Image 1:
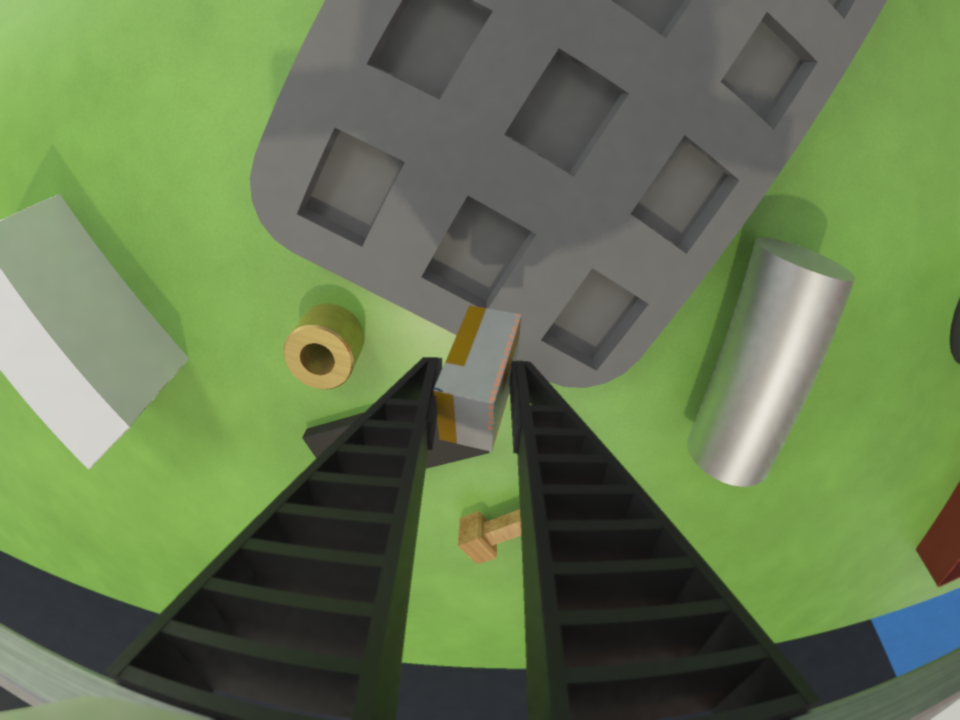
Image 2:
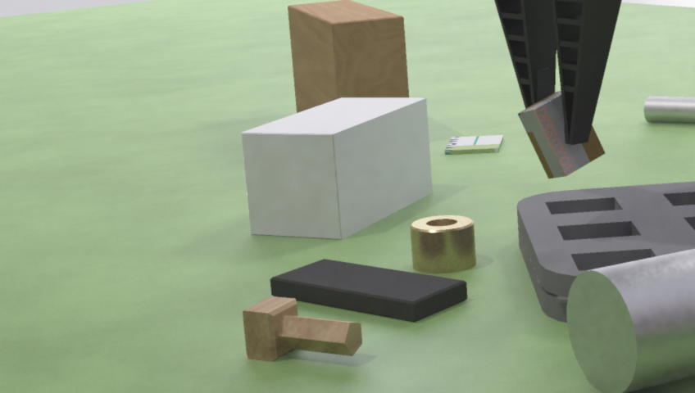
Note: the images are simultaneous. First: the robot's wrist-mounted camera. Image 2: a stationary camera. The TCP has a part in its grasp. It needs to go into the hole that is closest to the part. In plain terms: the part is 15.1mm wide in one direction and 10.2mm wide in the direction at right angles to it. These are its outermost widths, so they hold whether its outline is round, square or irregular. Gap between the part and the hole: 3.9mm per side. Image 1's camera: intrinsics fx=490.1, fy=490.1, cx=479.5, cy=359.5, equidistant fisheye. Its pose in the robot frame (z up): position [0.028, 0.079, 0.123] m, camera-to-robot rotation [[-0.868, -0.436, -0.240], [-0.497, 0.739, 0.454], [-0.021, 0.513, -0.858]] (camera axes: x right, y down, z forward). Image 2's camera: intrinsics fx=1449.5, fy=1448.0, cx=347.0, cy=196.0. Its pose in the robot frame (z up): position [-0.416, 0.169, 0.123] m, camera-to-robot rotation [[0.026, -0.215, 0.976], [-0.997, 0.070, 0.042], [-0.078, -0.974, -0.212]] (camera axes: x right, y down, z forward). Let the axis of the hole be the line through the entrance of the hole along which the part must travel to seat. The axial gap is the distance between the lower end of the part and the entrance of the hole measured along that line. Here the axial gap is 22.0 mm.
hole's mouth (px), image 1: (477, 255)
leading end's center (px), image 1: (494, 337)
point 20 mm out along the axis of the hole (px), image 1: (474, 288)
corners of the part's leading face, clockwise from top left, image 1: (469, 304), (521, 314), (517, 366), (470, 357)
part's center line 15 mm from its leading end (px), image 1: (474, 394)
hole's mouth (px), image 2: (598, 230)
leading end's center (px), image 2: (576, 166)
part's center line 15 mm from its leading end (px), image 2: (555, 120)
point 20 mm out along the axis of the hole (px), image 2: (595, 165)
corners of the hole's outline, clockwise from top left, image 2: (556, 226), (631, 221), (641, 235), (563, 240)
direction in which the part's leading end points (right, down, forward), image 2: [0.44, 0.89, 0.12]
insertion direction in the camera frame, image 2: [0.08, 0.97, 0.21]
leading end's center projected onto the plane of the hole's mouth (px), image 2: (580, 238)
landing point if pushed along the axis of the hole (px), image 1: (493, 294)
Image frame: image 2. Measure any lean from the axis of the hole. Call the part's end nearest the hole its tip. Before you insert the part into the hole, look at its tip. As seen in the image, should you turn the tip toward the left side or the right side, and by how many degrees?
The left side, 22.1 degrees
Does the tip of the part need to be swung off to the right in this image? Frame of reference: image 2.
No.
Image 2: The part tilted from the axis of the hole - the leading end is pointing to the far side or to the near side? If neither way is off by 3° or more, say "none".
none
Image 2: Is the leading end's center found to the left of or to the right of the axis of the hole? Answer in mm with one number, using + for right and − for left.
-5.4
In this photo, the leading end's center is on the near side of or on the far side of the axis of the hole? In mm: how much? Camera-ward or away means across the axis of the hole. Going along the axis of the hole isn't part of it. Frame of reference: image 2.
near side, 9.0 mm
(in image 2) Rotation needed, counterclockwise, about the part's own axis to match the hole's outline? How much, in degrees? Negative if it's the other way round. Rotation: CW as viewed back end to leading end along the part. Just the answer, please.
-27.5
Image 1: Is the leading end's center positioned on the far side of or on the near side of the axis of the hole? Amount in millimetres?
far side, 9.7 mm
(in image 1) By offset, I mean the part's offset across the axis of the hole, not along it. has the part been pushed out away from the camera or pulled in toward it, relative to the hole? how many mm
pushed out away from the camera, 9.7 mm
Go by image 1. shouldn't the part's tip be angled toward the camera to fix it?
no
